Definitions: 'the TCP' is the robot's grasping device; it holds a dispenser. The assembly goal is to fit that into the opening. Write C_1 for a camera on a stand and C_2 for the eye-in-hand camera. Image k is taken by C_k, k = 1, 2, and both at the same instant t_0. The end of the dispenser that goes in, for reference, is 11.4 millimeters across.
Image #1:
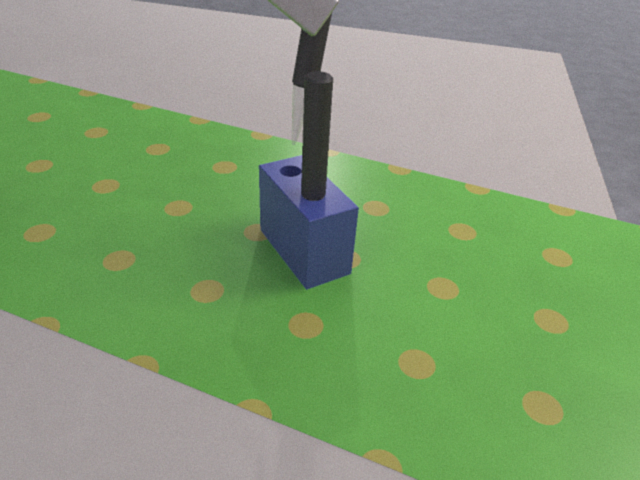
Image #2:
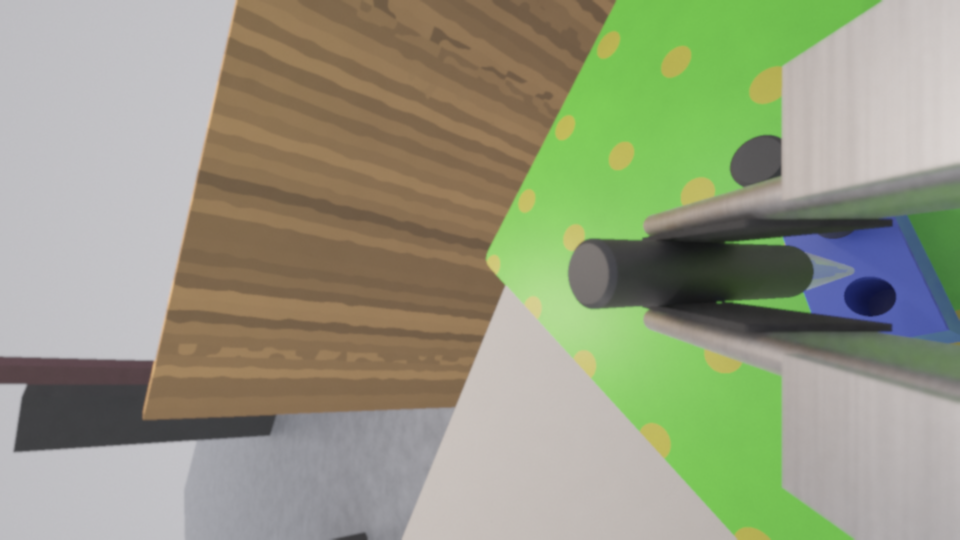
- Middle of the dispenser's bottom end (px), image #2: (849, 270)
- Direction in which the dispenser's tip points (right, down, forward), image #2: [0.89, -0.01, 0.46]
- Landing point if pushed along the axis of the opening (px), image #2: (866, 280)
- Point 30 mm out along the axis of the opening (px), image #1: (291, 119)
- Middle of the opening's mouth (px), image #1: (290, 171)
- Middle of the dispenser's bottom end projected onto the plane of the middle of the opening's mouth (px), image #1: (292, 175)
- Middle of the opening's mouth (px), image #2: (869, 296)
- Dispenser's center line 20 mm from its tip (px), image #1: (300, 105)

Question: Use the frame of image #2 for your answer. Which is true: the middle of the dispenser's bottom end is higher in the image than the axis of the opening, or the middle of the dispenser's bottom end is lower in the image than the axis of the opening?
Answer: Higher

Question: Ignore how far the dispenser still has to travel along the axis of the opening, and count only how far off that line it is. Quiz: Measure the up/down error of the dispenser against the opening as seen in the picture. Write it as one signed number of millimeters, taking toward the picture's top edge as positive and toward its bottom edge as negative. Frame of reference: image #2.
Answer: +4.8 mm

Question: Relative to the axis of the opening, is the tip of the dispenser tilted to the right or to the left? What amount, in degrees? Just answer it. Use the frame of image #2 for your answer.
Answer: 12° right

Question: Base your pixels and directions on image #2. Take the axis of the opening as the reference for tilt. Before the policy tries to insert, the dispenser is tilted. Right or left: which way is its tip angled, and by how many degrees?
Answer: Right, 12 degrees

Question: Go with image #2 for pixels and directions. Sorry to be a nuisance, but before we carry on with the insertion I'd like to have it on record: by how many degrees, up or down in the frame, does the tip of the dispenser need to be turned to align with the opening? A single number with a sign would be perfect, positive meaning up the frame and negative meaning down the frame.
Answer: -7°

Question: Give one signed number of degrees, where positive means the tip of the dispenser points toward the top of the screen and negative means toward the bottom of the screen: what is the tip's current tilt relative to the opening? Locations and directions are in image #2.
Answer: 7
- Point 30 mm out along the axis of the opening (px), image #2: (839, 282)
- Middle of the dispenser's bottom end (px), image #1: (293, 144)
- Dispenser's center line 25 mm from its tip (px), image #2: (797, 271)
